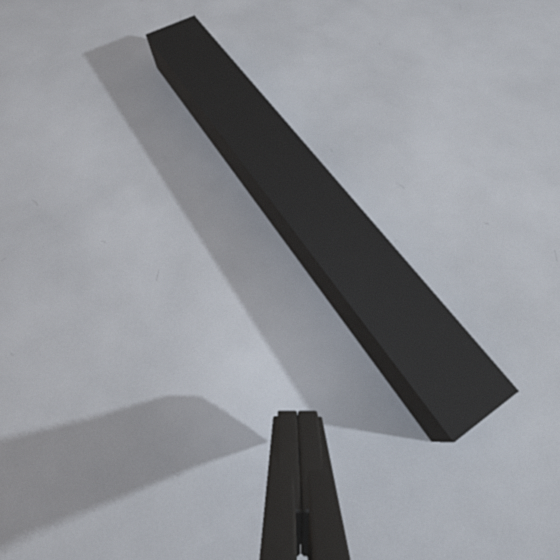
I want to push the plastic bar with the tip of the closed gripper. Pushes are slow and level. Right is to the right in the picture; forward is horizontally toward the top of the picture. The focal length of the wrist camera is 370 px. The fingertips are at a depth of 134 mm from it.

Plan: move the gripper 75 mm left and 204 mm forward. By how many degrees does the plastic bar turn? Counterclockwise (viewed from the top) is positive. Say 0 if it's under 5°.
0

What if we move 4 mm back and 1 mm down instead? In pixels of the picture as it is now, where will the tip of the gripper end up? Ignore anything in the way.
(297, 442)
